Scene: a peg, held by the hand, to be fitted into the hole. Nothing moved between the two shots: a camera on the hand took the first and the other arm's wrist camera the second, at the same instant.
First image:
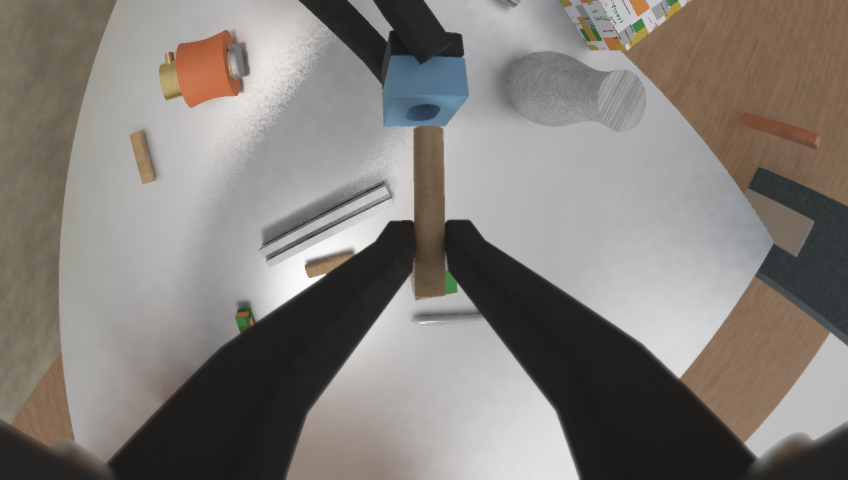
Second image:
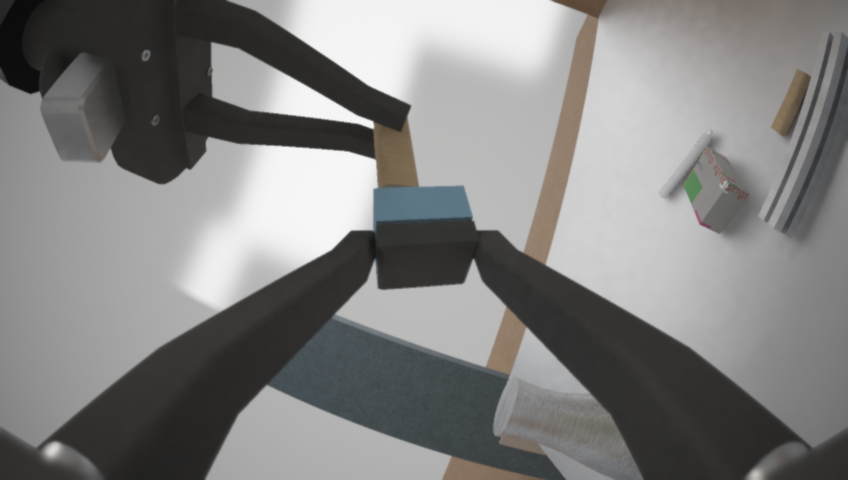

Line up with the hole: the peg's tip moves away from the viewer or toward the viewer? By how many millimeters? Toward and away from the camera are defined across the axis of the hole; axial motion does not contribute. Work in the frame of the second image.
0 mm

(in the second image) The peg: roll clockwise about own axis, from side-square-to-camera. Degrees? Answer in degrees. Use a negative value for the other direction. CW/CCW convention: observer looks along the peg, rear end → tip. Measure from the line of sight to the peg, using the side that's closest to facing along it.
-21.7

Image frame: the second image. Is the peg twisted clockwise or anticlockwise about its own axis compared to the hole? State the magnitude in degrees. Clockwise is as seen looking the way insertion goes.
13.6 degrees anticlockwise

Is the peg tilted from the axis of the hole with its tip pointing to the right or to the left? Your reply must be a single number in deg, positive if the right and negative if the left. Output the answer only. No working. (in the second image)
-1.1

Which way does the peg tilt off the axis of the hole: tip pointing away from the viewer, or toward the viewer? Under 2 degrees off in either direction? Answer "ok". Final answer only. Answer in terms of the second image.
Away

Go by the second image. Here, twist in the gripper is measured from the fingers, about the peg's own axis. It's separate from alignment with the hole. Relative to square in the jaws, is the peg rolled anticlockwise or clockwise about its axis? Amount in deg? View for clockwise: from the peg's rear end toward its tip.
1.7 degrees anticlockwise
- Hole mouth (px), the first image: (422, 113)
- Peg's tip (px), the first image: (428, 132)
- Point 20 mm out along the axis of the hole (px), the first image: (426, 171)
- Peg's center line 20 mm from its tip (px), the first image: (429, 195)
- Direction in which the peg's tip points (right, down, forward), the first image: [-0.01, -1.00, 0.02]
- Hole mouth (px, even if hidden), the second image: (415, 210)
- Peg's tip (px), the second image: (399, 193)
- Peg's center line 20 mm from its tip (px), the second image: (394, 154)
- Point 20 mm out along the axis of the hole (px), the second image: (408, 170)
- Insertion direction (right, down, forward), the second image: [0.15, 0.79, -0.59]
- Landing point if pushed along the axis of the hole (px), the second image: (402, 211)
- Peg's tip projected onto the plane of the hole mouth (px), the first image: (426, 108)

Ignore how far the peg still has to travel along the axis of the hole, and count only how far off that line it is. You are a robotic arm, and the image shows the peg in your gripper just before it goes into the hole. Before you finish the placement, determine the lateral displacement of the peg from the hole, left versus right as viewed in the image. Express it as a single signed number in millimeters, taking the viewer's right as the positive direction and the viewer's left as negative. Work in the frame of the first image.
+1 mm
